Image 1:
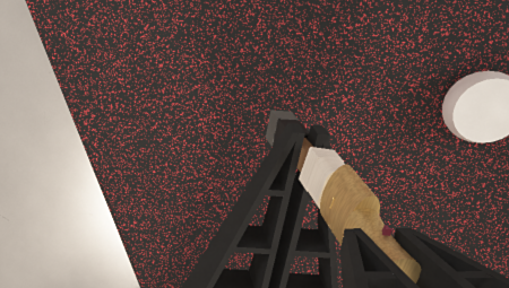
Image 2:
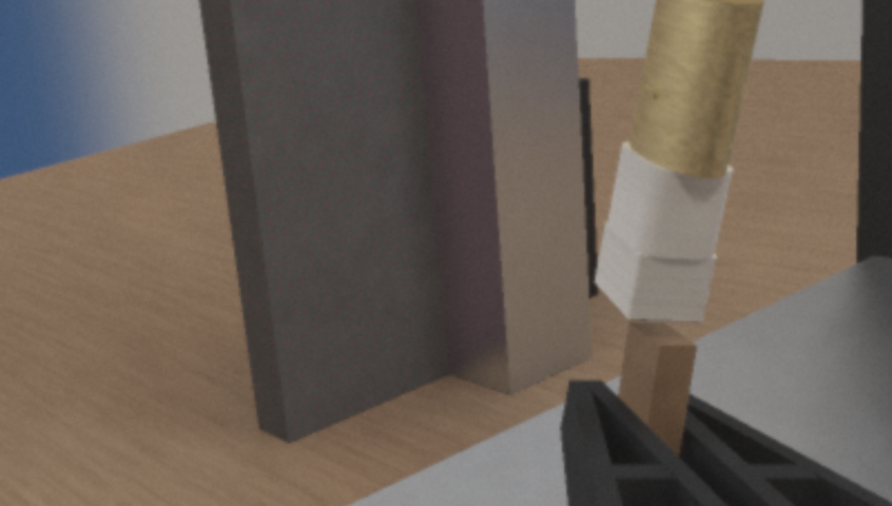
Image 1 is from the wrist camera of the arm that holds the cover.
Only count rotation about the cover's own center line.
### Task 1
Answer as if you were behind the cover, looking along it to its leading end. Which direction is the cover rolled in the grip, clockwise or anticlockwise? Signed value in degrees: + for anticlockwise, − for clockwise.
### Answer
-9
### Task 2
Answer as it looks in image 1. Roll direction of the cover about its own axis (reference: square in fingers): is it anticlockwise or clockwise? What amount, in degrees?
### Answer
Clockwise, 9°
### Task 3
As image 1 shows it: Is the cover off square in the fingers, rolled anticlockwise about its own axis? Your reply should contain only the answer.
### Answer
No
